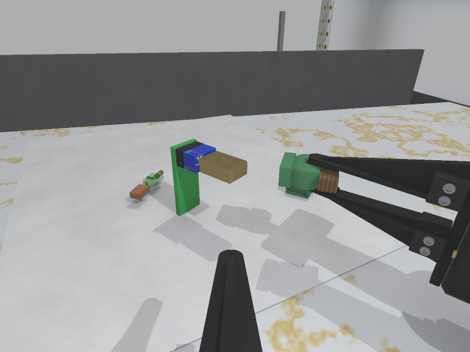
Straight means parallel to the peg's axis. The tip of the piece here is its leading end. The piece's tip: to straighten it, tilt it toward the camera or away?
Away, by 19°.
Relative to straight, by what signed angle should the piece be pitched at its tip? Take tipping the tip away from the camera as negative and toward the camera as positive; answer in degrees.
-19°
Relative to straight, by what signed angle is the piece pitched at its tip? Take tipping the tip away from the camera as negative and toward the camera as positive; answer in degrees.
+19°
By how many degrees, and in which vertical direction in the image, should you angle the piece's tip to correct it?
12° up
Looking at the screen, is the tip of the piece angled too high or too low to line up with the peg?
Too low
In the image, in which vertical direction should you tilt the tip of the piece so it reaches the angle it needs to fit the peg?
Up
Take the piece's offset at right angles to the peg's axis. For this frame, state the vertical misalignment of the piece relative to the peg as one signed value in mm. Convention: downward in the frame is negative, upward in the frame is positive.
+14 mm
